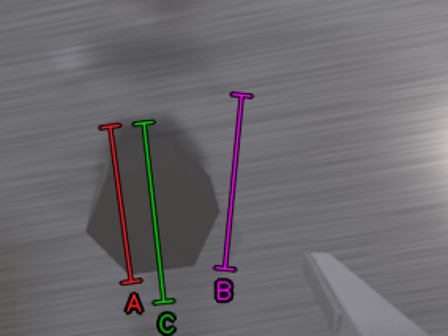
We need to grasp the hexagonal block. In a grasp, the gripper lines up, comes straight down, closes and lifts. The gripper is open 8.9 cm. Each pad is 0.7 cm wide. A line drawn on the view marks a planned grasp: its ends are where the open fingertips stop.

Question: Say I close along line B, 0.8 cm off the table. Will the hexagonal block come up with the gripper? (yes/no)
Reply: no
